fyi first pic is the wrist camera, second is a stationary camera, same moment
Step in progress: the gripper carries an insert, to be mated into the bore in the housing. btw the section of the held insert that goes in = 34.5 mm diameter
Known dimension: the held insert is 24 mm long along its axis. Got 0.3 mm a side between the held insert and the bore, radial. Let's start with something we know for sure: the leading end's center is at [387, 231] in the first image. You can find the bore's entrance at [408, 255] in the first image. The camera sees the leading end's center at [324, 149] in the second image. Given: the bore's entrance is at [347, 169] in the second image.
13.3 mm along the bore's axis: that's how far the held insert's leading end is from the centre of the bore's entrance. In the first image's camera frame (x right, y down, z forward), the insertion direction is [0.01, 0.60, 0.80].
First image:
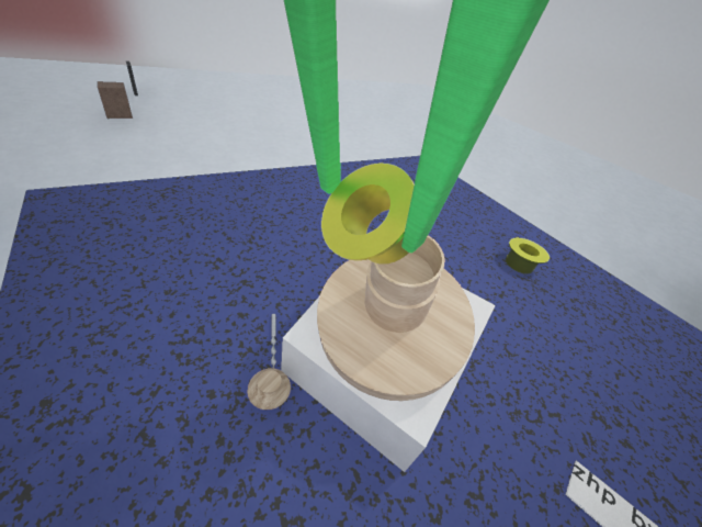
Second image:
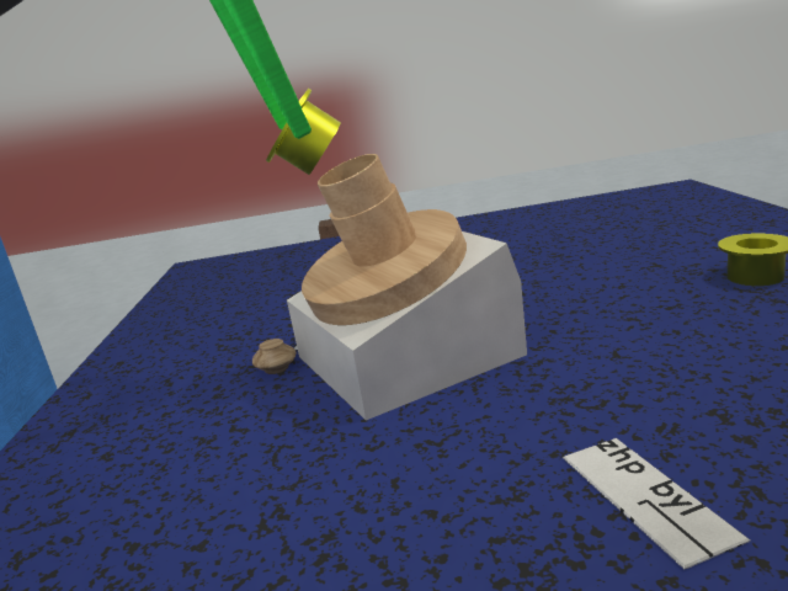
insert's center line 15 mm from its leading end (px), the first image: [374, 218]
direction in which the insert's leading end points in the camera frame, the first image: [0.52, 0.35, 0.78]
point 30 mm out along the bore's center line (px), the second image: [323, 119]
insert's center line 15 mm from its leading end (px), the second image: [301, 134]
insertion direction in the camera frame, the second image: [0.40, 0.81, 0.44]
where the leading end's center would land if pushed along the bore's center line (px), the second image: [335, 170]
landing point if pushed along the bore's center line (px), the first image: [385, 247]
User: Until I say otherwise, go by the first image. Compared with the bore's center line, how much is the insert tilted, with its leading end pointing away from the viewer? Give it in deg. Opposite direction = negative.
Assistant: +20
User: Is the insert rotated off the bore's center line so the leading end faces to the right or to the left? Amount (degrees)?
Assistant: 27° right
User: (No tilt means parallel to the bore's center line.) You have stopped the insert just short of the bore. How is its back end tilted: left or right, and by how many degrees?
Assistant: Left, 27°
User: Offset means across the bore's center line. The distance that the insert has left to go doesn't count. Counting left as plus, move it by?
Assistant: -12.4 mm
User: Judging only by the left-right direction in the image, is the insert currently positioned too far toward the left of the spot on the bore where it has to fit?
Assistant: Yes
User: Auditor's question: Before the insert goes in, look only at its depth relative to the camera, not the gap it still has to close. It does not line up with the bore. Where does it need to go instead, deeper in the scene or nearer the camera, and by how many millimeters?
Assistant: Nearer the camera, 2.2 mm
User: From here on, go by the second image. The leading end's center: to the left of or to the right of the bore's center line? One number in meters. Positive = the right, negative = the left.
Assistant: -0.0064
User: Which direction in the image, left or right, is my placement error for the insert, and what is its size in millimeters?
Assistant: Left, 6.4 mm
